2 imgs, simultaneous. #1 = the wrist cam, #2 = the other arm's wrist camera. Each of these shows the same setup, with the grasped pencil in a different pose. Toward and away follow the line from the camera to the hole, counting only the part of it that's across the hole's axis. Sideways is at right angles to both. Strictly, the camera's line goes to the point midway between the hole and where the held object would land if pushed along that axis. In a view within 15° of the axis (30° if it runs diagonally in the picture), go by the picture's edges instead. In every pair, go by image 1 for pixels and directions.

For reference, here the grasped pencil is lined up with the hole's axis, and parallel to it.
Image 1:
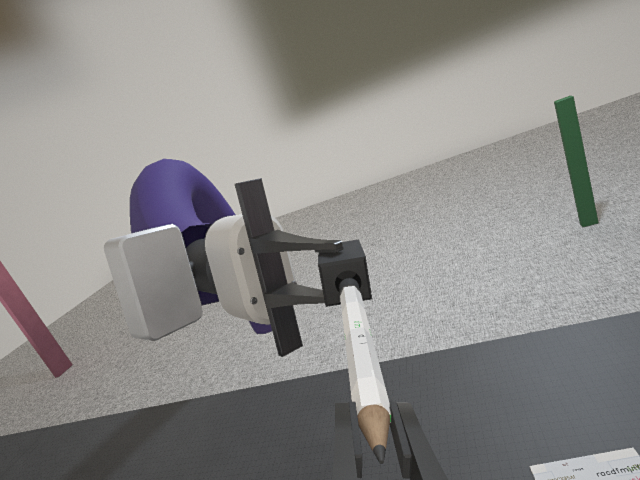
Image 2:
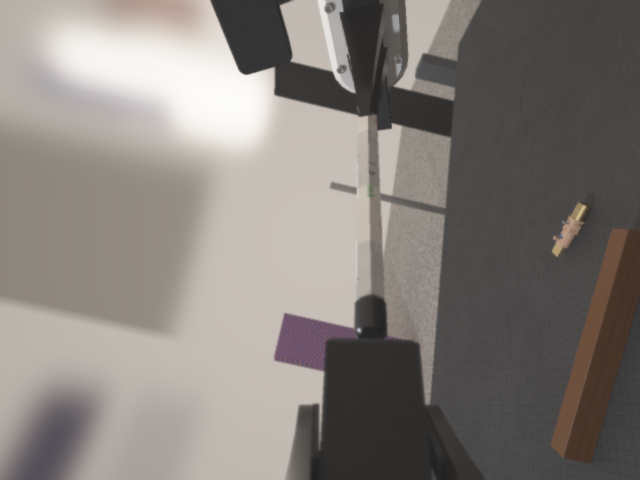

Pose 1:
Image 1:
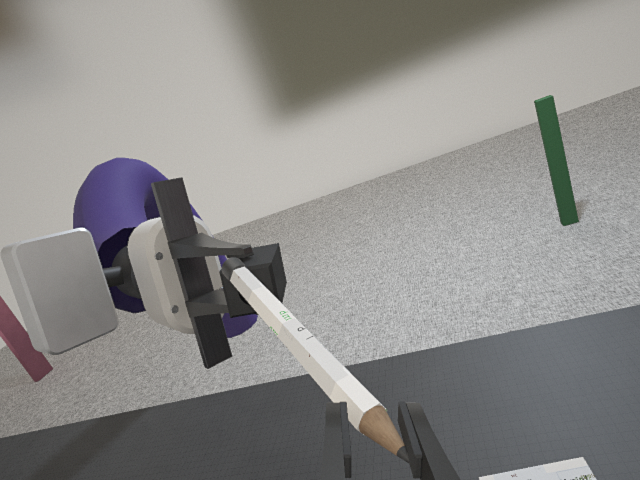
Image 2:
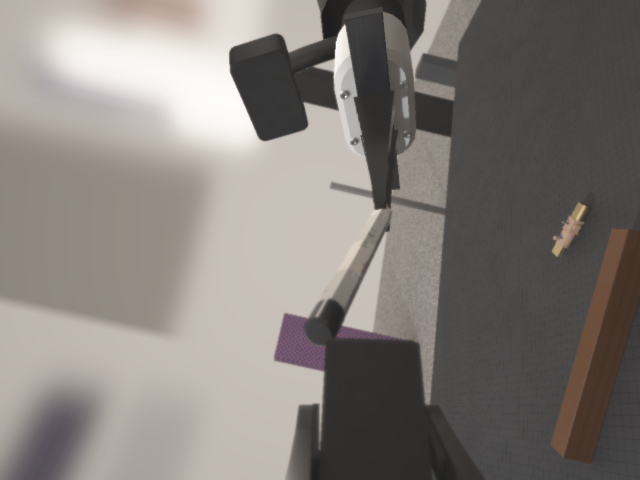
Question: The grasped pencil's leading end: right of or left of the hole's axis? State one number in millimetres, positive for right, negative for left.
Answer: -13.7
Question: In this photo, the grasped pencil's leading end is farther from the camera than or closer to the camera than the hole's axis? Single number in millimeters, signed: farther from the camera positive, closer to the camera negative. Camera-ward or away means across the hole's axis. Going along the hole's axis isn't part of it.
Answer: -6.9
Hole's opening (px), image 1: (252, 292)
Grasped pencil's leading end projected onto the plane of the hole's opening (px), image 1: (232, 264)

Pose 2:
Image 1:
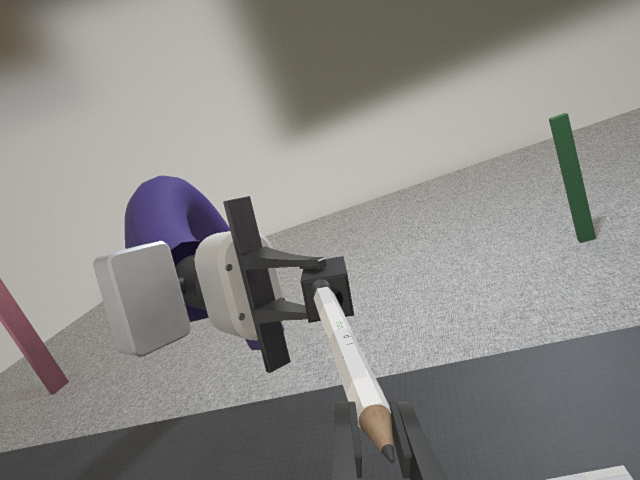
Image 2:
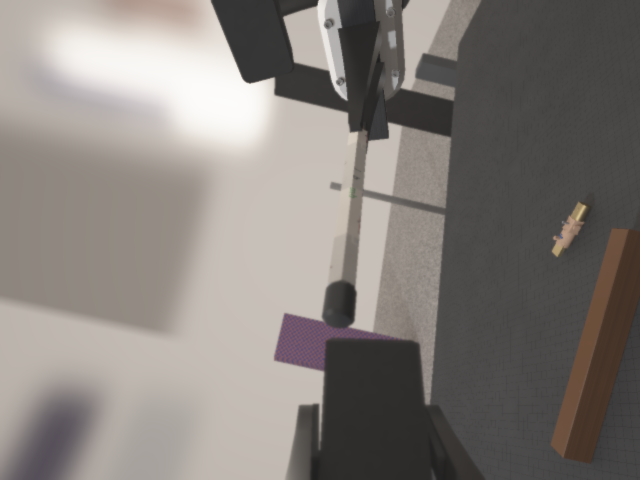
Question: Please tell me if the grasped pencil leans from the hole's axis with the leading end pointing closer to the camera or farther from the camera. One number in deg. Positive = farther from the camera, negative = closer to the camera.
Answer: -2
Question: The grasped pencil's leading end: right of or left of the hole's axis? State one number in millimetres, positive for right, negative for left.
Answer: -4.7
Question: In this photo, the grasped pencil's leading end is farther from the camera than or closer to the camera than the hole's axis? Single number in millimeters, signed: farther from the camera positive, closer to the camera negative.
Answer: -8.6
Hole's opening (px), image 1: (330, 299)
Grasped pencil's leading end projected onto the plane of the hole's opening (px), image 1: (320, 283)

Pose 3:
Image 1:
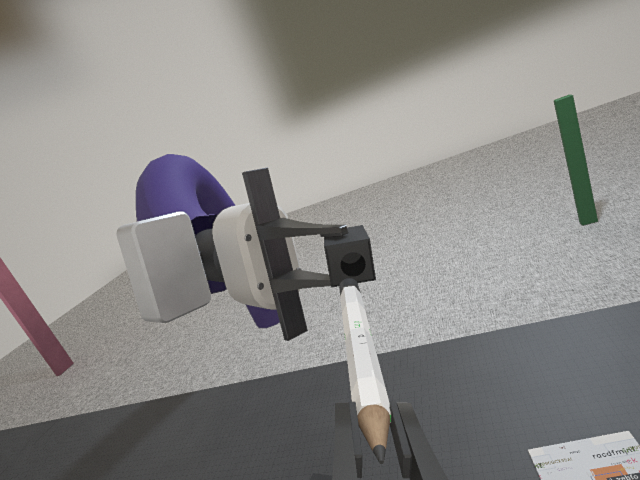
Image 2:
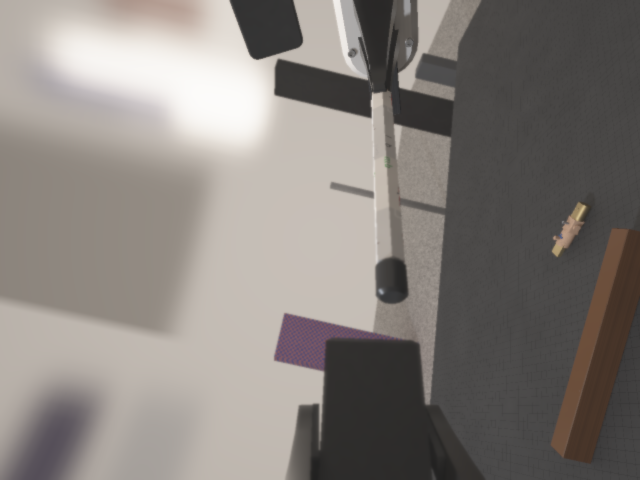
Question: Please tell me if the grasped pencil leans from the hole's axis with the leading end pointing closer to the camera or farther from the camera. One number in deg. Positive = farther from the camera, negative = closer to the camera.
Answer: 0
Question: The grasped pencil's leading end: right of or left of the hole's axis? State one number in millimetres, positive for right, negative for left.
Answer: -4.4
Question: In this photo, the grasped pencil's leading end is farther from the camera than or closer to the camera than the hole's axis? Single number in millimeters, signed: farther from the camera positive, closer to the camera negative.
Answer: 5.8
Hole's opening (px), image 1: (353, 264)
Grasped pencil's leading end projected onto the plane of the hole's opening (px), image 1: (347, 276)

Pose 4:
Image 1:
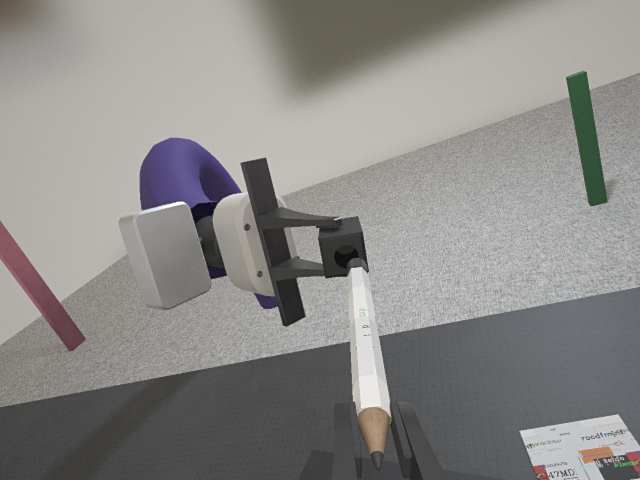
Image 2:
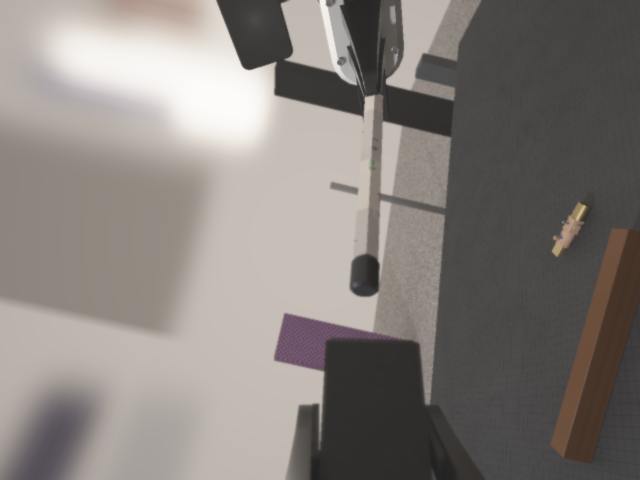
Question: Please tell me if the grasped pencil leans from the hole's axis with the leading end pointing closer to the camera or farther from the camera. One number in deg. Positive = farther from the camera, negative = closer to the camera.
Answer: -3
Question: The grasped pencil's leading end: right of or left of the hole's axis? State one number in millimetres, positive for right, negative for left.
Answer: 4.3
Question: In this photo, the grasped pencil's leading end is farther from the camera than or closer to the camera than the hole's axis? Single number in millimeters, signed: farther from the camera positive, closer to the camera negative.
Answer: -1.7
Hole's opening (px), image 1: (346, 256)
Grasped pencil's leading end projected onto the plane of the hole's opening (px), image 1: (354, 252)
